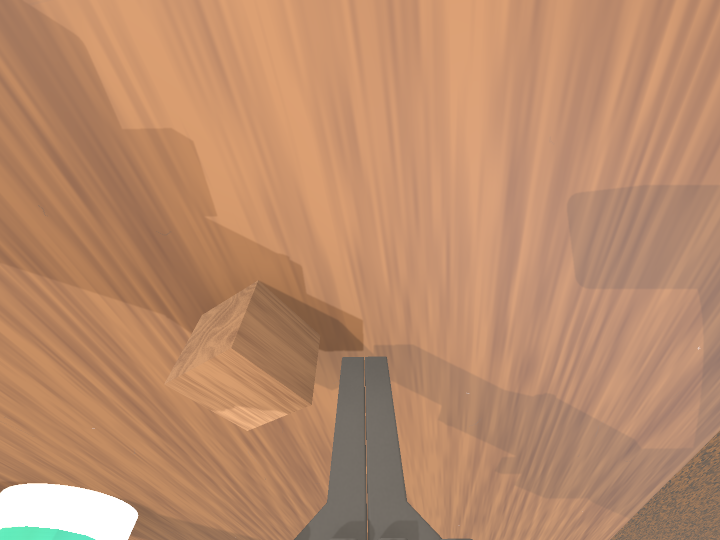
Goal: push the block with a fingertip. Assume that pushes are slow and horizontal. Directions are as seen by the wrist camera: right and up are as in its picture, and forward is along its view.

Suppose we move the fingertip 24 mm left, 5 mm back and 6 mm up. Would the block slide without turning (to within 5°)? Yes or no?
Yes
